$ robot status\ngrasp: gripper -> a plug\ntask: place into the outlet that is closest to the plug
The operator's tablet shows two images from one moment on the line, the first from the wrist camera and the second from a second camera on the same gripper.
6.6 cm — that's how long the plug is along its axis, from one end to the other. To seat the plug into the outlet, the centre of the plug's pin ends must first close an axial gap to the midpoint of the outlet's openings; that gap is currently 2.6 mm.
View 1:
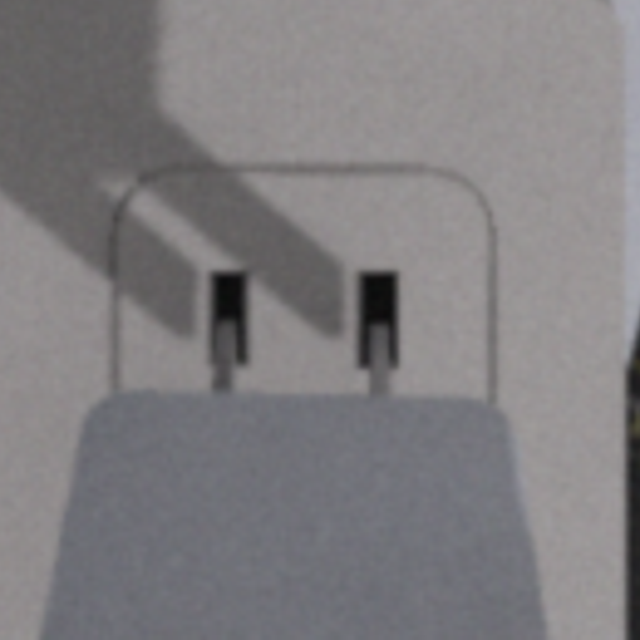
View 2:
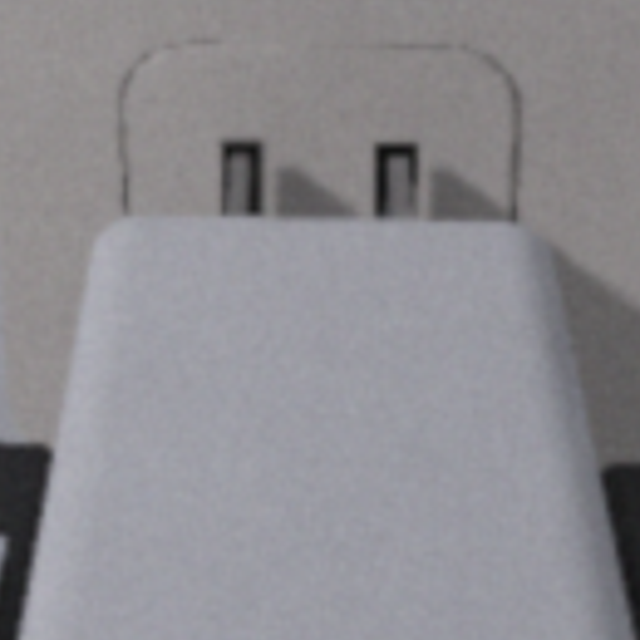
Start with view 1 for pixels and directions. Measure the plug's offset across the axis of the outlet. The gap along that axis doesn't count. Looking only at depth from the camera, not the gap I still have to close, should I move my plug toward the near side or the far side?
Toward the near side.

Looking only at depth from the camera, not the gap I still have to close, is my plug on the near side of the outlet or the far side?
It's on the far side.

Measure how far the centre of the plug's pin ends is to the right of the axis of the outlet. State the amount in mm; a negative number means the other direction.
0.0
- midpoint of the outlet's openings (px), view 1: (303, 319)
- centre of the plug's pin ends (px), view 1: (303, 358)
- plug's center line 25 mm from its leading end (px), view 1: (297, 591)
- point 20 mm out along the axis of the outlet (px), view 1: (302, 493)
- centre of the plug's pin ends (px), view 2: (318, 186)
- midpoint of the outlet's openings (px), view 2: (318, 185)
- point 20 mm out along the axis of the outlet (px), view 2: (316, 335)
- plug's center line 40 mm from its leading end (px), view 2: (322, 554)
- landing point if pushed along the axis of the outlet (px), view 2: (318, 168)
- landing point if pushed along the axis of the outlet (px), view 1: (303, 337)

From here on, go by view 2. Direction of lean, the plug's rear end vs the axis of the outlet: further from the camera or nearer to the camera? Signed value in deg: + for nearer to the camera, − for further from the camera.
-1

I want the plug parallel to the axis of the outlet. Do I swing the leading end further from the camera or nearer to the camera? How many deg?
further, 1°
